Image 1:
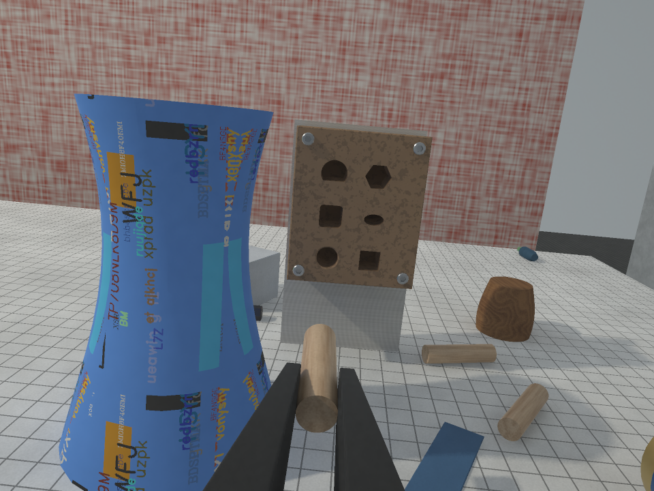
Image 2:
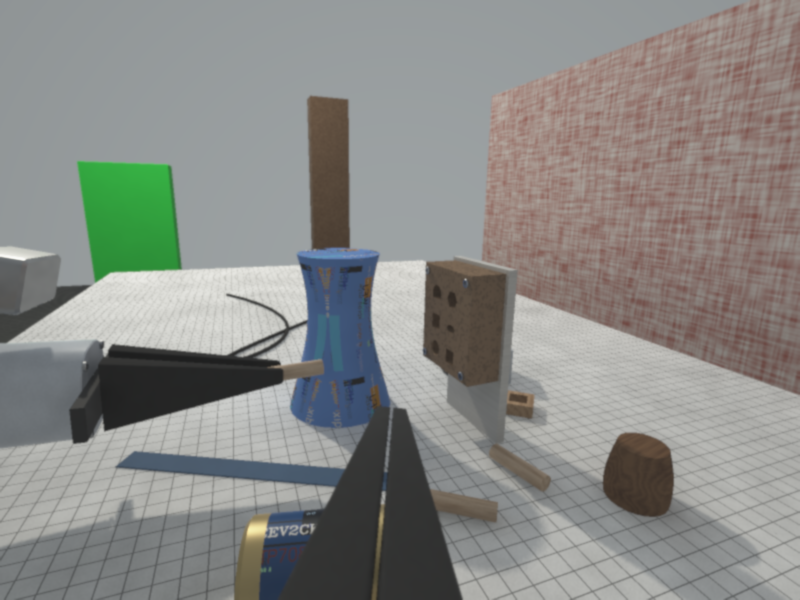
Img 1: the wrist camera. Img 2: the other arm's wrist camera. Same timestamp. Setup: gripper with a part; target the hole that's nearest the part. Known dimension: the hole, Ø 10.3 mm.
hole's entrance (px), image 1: (327, 257)

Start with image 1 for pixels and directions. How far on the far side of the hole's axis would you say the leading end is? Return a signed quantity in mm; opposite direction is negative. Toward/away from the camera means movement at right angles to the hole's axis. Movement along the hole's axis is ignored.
2.9

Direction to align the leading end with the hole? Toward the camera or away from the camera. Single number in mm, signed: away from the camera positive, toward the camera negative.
-2.9
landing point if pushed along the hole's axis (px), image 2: (432, 350)
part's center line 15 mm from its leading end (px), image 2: (299, 370)
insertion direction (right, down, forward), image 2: [0.91, -0.08, 0.40]
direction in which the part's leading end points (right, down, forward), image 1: [0.00, -0.26, 0.97]
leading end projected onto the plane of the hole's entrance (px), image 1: (321, 263)
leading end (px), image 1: (319, 338)
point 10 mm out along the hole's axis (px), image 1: (327, 263)
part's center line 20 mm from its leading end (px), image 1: (318, 371)
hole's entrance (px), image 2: (434, 347)
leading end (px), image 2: (322, 366)
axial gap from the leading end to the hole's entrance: 82.6 mm
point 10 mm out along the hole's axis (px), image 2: (422, 349)

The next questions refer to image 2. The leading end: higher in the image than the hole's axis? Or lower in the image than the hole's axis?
lower

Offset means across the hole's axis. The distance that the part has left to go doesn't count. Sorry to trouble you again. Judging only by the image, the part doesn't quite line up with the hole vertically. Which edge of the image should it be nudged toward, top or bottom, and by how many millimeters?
Top, 1.9 mm
